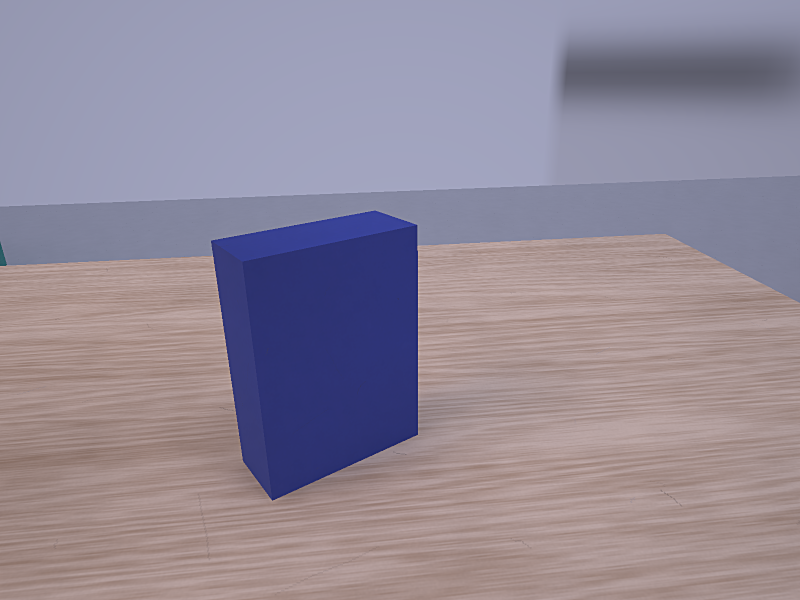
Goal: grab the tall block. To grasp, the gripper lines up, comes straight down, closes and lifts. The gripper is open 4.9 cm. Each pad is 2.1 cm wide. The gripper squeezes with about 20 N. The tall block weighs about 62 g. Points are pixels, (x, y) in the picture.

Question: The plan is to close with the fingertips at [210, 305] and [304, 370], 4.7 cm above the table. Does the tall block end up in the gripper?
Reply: Yes
